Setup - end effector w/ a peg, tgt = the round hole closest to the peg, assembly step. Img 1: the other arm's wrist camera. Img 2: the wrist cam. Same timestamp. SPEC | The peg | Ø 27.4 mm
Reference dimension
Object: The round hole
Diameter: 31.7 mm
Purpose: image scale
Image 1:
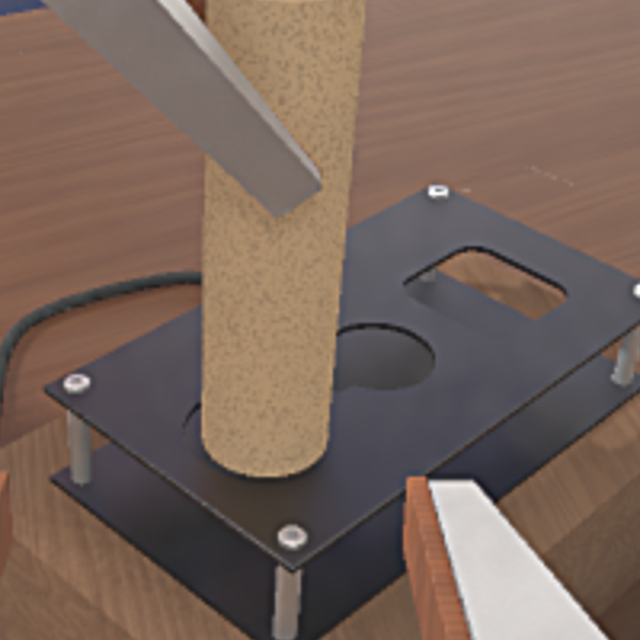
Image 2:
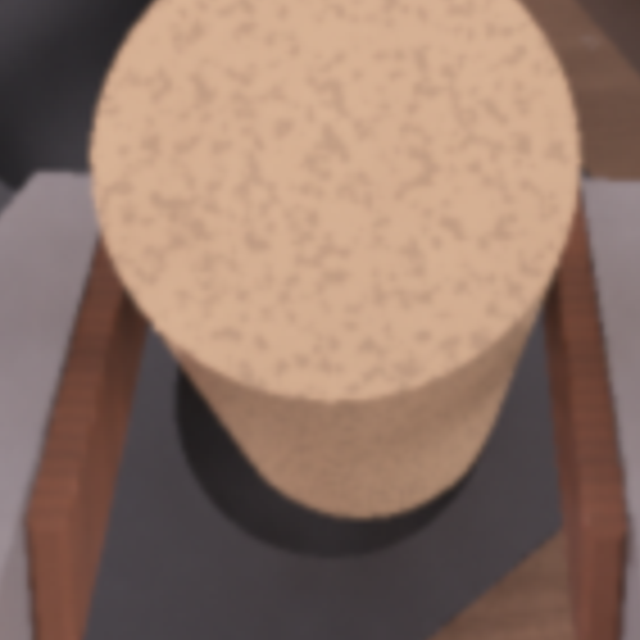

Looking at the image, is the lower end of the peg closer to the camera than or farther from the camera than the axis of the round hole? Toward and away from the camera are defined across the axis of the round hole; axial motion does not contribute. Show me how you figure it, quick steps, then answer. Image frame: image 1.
Leading end at (264, 434), round hole at (255, 431)
Gap along the axis ≈ 1.3 mm
Pushed straight in, it lands at (264, 439)
Its miss has a component of 7.8 px closer to the camera
Scale that way ≈ 2.92 px/mm
Offset = 7.8 / 2.92 = 2.7 mm
So: closer
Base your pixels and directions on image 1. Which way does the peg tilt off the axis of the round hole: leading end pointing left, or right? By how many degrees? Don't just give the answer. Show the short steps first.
Leading end at (264, 434)
50 mm back along its center line: (274, 238)
If it were straight, that would be at (275, 237)
The difference has a component of 1.1 px left
At about 5.15 px/mm, that's 1.1 / 5.15 = 0.2 mm
Its top leans asin(0.2 / 50) = 0° that way
So: 0°
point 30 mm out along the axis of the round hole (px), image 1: (260, 319)
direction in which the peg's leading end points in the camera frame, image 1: [-0.03, 0.77, 0.63]
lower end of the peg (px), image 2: (362, 377)
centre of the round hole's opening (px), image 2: (333, 396)
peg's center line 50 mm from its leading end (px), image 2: (353, 300)
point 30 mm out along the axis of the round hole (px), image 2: (322, 355)
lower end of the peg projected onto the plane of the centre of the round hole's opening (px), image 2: (362, 379)
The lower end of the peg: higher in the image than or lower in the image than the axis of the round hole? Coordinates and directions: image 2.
higher
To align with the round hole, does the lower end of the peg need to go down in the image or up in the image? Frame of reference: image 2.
down
